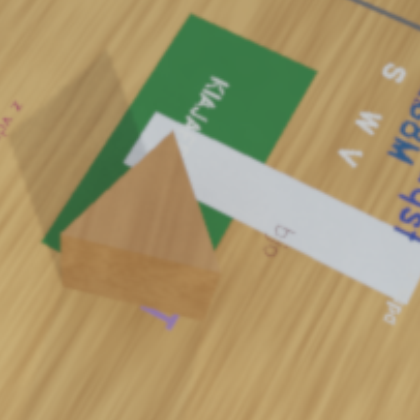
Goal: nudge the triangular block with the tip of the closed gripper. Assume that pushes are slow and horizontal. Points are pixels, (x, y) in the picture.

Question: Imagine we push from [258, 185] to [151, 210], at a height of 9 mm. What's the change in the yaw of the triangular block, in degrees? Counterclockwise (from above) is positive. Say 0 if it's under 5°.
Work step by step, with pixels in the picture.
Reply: In the picture, it goes mostly left.
The center of mass is at [146, 239]. Projected to the push's height, it's at [144, 255].
The push's line passes above the center of mass.
Pushing left, above the center of mass, turns it counterclockwise.
Answer: 34
